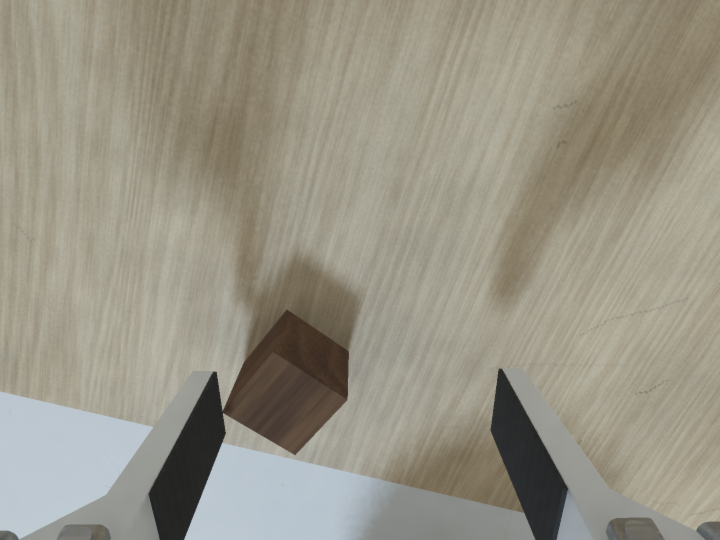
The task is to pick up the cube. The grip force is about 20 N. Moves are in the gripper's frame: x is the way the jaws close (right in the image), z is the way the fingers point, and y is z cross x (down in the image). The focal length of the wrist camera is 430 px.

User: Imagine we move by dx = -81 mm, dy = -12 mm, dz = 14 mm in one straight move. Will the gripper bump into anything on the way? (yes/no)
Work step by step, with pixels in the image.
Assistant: Path of the gripper's tip: (358, 401) to (62, 337)
Height above the table: 28 mm to 15 mm
After 40 mm, a finger hits the cube at (345, 394).
Answer: yes
